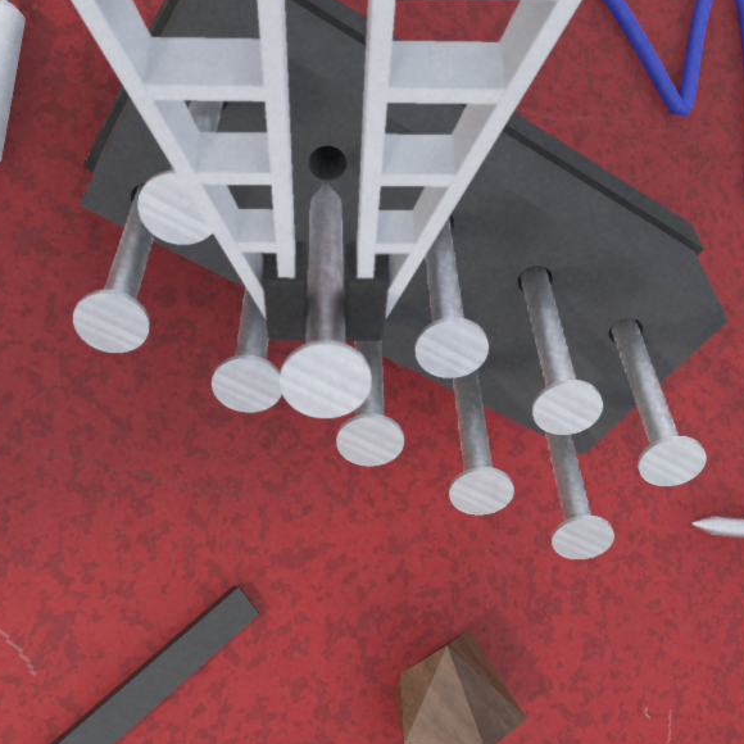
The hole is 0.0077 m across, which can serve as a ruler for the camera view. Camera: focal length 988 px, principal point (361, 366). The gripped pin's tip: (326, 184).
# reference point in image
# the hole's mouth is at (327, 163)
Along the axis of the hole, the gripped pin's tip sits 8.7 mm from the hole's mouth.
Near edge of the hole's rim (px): (328, 145)
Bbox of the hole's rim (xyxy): [308, 145, 346, 180]
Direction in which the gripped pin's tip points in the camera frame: [-0.03, -0.58, 0.81]
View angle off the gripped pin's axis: 25°
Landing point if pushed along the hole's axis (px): (326, 163)
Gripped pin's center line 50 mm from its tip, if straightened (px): (319, 343)

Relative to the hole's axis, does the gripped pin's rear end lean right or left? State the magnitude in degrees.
Right, 1°

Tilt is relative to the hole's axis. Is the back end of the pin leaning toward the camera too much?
Yes

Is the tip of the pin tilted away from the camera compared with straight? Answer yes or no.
yes
